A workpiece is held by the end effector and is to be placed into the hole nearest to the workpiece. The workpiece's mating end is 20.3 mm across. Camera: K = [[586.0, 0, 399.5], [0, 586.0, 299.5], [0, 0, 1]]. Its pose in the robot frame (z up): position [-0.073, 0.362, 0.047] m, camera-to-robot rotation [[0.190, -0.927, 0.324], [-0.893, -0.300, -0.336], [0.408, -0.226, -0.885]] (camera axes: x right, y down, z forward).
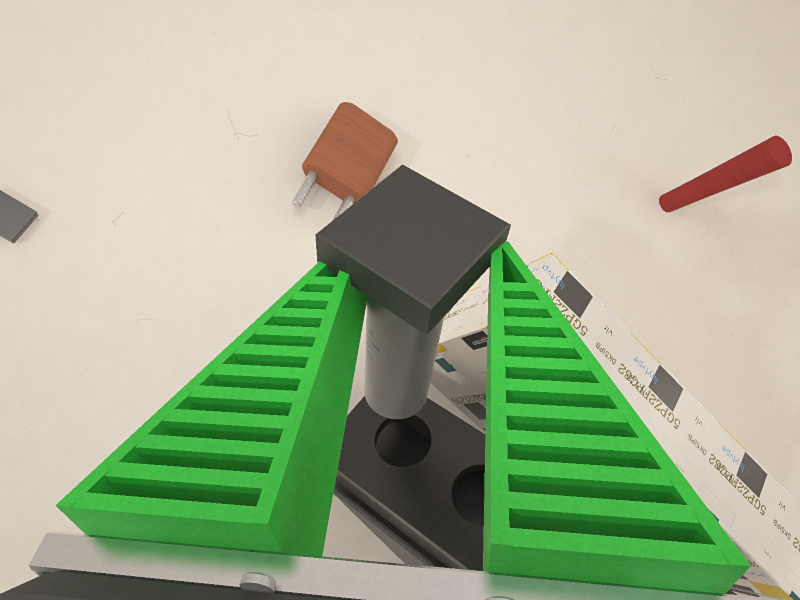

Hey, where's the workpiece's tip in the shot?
(396, 389)
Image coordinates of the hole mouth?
(403, 439)
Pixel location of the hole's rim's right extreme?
(431, 434)
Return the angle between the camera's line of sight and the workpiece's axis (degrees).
29 degrees
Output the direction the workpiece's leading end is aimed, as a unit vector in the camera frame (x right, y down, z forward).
[-0.06, 0.60, 0.80]
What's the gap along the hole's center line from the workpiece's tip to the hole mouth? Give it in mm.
34.0 mm
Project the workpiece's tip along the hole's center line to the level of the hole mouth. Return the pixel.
(404, 435)
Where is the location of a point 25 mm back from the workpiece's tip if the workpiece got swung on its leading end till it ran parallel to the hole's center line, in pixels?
(388, 346)
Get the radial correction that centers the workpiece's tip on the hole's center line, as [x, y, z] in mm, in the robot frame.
[-1.4, 0.3, 0.3]
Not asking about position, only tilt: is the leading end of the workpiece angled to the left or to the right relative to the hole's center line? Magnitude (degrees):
left, 8 degrees
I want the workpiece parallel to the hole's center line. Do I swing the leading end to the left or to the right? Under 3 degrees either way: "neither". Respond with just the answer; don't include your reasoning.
right
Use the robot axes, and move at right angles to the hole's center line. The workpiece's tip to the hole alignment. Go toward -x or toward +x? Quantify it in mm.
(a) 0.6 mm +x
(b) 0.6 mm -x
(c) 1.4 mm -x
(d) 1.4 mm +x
c
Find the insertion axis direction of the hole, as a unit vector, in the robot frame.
[-0.30, -0.52, -0.80]
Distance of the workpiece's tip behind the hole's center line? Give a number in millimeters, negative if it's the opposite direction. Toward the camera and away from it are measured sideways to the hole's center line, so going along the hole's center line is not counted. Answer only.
1.4
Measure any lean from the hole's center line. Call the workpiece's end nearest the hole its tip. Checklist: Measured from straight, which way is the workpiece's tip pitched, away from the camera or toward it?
The tip is pitched 2° away from the camera.
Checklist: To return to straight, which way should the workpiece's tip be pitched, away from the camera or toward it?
The tip should be pitched 2° toward the camera.
